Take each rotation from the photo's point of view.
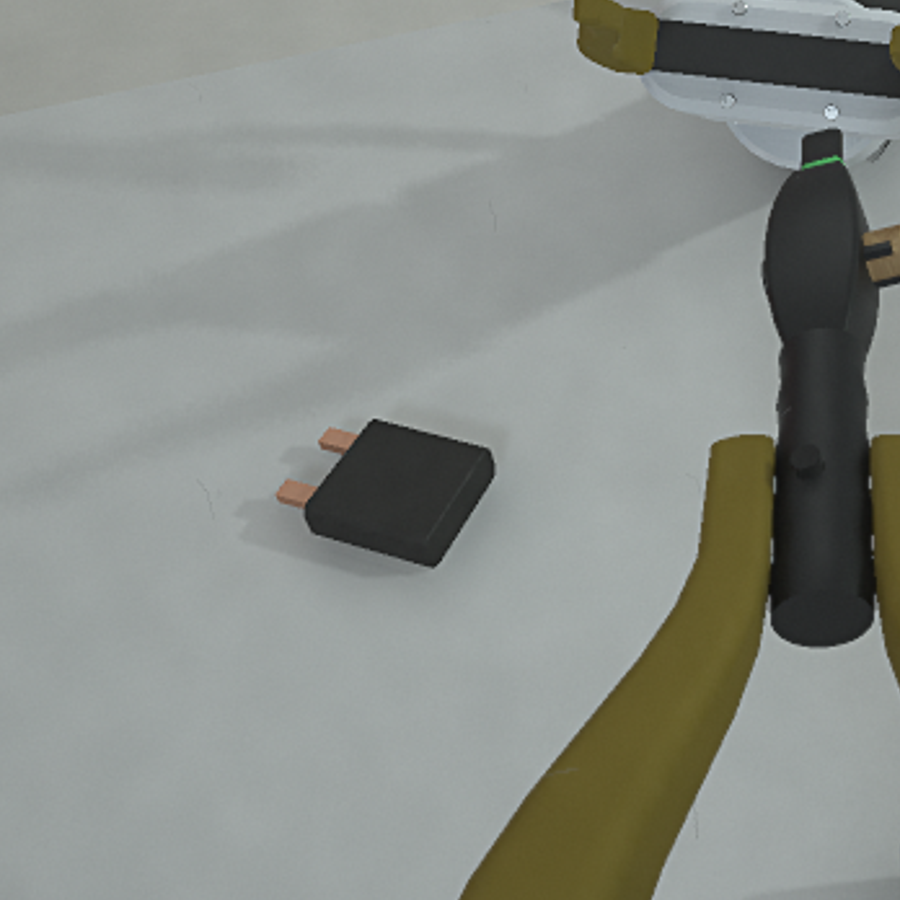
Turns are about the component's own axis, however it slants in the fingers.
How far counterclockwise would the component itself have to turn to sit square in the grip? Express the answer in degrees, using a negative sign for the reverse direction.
-17
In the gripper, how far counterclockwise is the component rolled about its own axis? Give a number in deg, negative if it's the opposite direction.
17
